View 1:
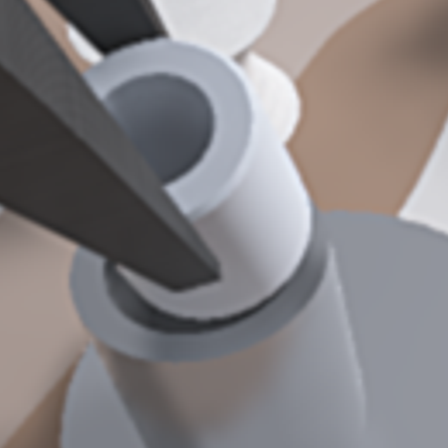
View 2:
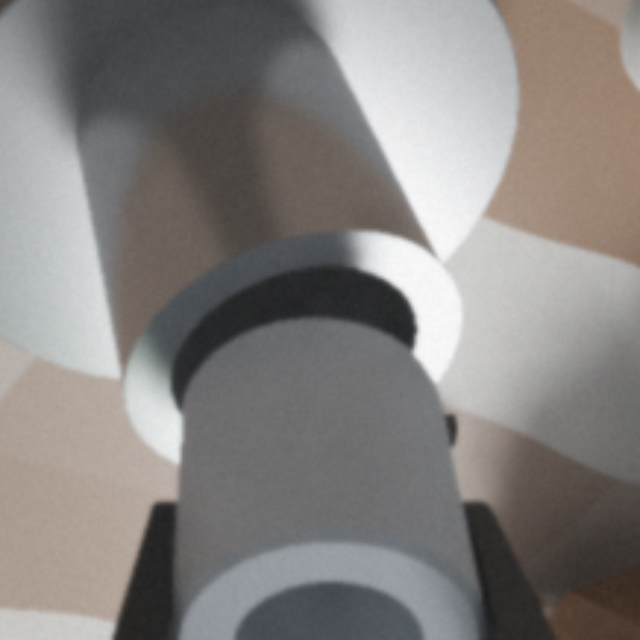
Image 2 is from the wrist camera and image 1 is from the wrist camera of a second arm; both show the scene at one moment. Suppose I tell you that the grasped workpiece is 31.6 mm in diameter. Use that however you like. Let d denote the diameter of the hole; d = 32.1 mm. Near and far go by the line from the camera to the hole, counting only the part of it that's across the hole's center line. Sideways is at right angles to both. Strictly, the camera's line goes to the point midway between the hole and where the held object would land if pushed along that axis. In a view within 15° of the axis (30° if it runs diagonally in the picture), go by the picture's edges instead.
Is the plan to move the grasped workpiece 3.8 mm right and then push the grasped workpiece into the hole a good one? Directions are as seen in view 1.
No. That move goes the wrong way. Swing the grasped workpiece's tail end 9° right and 12° to the far side, pivoting on its leading end. Move the grasped workpiece 3.8 mm left. Then push it straight in.
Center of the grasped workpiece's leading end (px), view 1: (214, 228)
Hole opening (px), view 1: (199, 258)
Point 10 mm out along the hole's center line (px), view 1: (184, 216)
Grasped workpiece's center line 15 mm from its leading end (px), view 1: (183, 181)
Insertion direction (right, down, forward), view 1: [0.04, 0.56, 0.83]
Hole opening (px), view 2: (297, 360)
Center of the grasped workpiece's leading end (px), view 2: (311, 419)
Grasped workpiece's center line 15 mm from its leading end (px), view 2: (319, 526)
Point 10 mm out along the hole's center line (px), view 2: (320, 429)
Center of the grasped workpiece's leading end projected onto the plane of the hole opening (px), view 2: (298, 380)
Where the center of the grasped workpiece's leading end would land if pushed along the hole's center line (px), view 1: (222, 252)
